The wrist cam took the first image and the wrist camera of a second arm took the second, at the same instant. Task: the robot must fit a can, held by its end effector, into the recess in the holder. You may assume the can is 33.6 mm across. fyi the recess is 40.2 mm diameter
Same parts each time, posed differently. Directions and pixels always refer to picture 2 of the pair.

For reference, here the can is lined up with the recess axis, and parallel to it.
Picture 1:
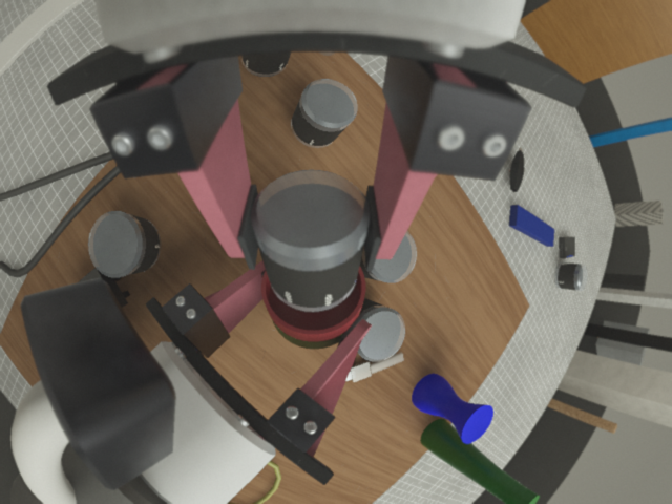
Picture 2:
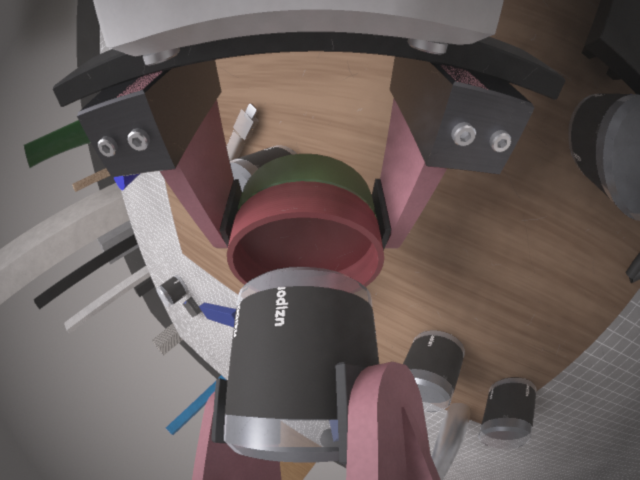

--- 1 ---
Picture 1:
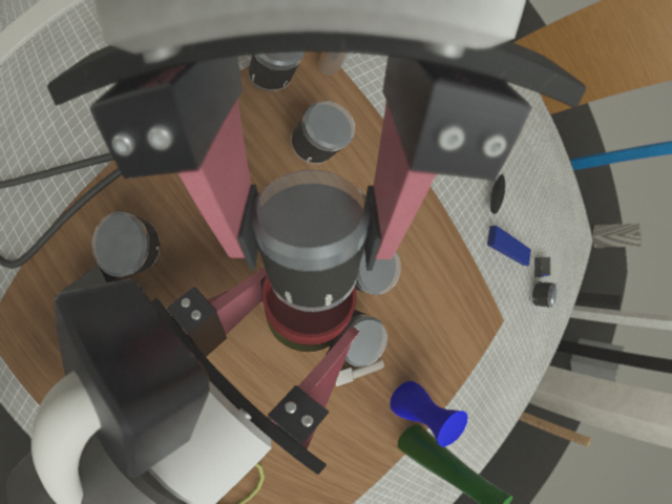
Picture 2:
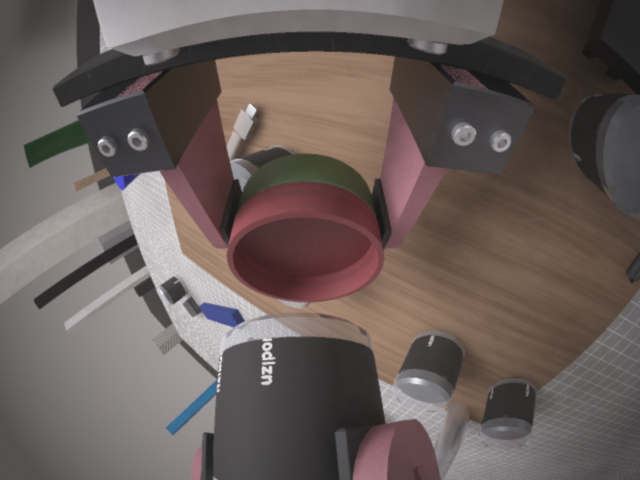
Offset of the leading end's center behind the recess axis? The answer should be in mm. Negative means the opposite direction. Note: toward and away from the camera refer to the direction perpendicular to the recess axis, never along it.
-2.1

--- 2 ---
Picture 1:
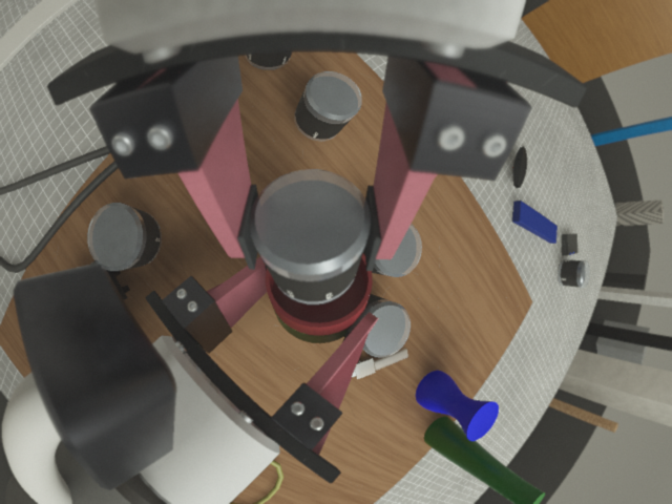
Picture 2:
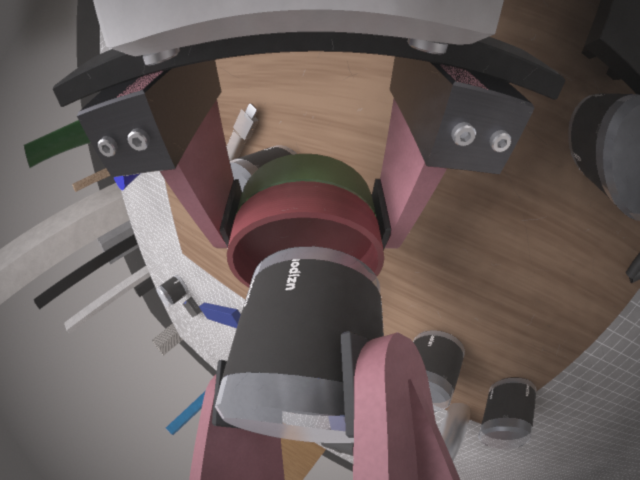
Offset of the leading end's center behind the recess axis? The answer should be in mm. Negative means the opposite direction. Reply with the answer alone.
0.8

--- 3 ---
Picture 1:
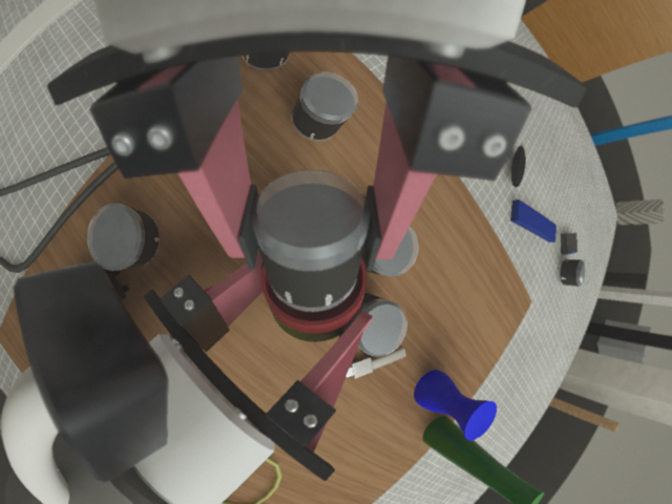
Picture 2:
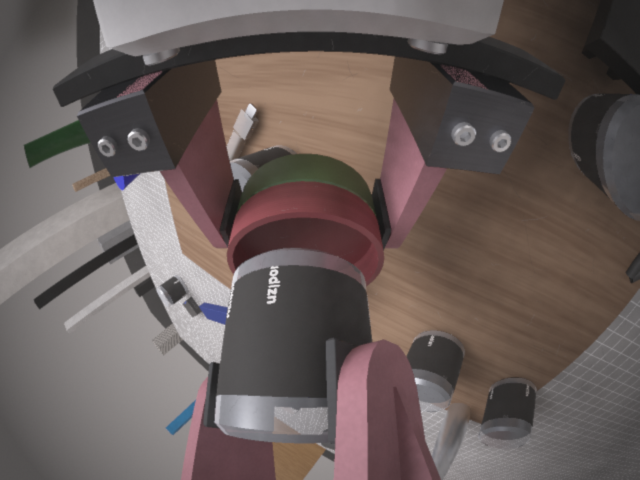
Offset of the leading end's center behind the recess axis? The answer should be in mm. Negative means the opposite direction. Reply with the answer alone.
-1.9

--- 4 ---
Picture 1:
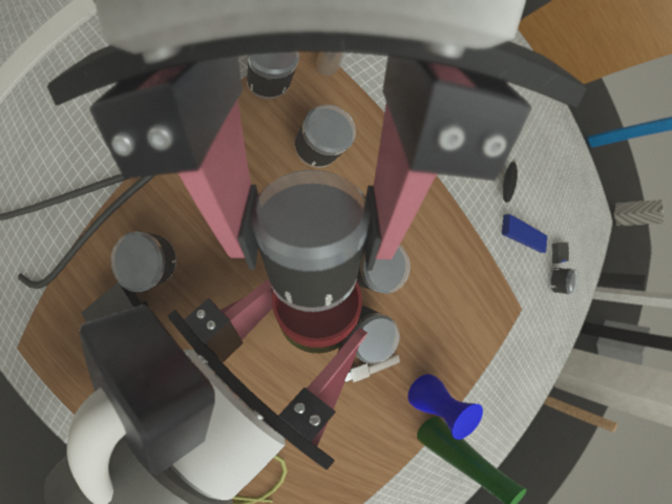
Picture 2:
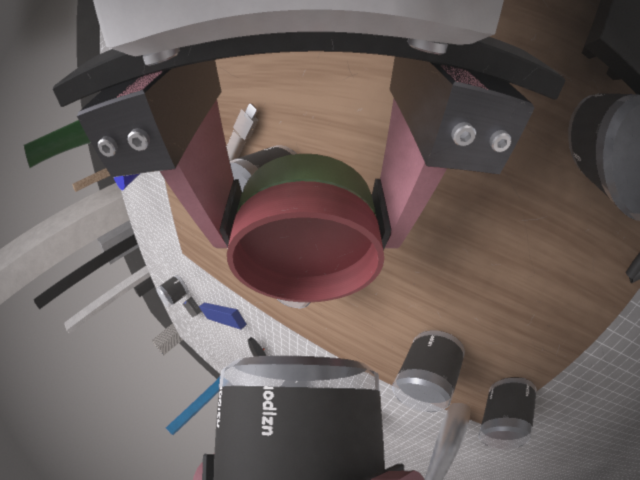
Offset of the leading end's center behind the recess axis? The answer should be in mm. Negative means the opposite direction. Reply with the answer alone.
-2.4

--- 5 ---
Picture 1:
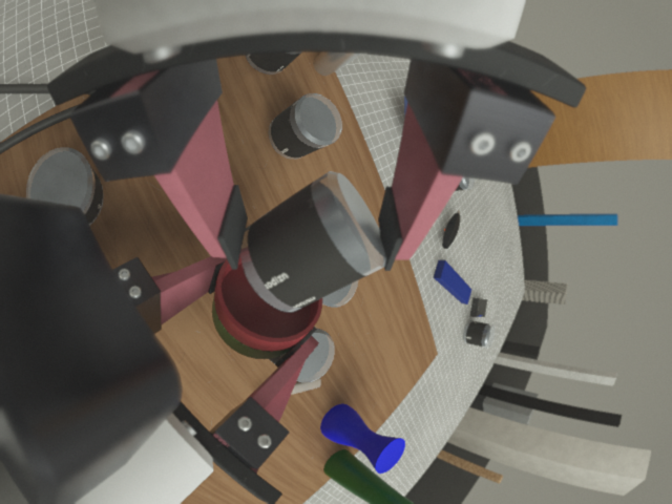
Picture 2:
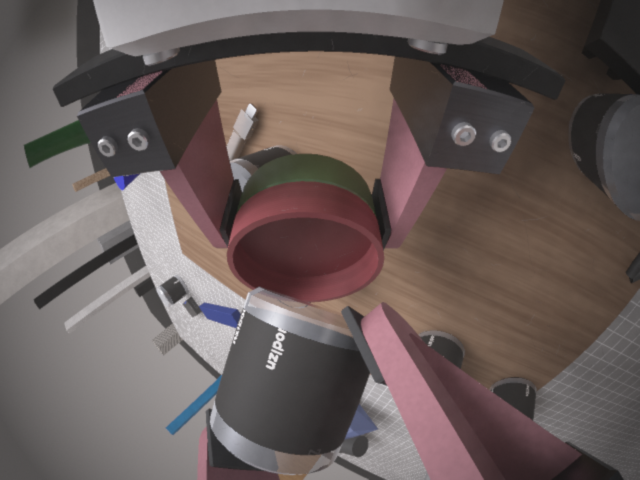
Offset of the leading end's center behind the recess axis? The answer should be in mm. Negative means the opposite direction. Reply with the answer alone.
-2.8
